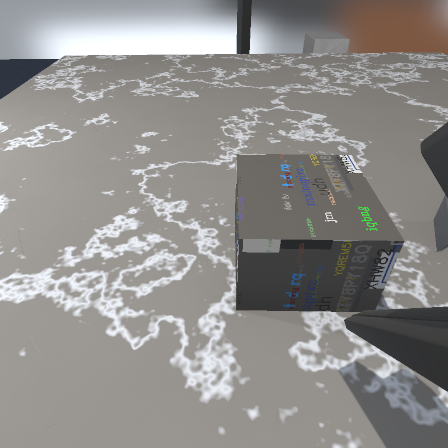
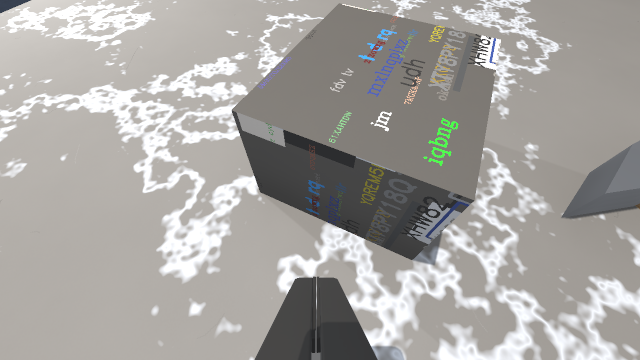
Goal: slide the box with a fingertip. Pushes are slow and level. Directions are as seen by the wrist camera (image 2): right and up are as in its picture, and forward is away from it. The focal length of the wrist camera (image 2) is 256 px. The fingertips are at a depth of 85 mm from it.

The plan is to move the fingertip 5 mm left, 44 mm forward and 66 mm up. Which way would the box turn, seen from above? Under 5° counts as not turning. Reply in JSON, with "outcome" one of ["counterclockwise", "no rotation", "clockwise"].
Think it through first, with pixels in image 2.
The push goes from (316, 282) to (307, 115).
In image 2, it goes mostly up.
The center of mass is at (372, 121). Projected to the push's height, it's at (377, 101).
The push's line passes left of the center of mass.
Pushing up, left of the center of mass, turns it clockwise.
Answer: {"outcome": "clockwise"}
